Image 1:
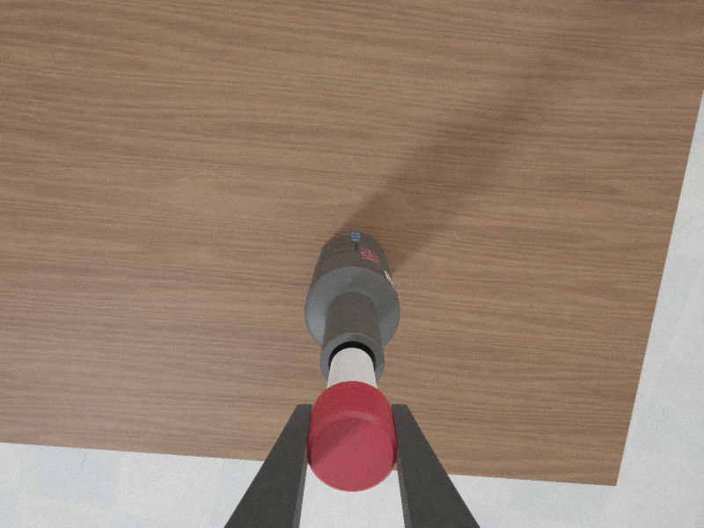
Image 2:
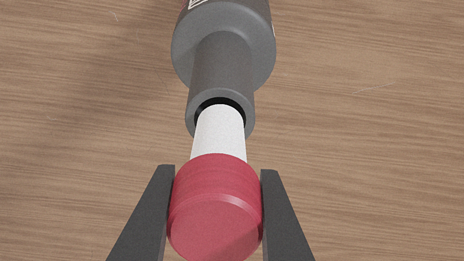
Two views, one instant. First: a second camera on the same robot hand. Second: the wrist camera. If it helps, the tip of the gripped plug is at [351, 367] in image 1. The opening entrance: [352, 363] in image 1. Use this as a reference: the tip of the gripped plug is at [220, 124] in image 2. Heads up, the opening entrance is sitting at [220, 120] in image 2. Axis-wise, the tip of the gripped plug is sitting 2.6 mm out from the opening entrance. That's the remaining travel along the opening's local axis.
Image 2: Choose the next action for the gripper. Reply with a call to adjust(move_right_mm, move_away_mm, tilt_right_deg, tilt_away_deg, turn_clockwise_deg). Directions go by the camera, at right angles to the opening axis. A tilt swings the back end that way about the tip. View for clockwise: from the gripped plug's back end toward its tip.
adjust(-0.1, 0.1, 0, 0, 0)
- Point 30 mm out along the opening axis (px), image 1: [352, 414]
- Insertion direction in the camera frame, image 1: [0.00, -0.23, 0.97]
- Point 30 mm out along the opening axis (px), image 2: [216, 185]
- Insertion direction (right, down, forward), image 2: [0.01, -0.51, 0.86]
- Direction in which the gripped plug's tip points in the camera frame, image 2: [0.01, -0.51, 0.86]
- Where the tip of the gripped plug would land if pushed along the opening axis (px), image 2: [220, 119]
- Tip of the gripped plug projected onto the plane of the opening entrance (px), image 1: [351, 364]
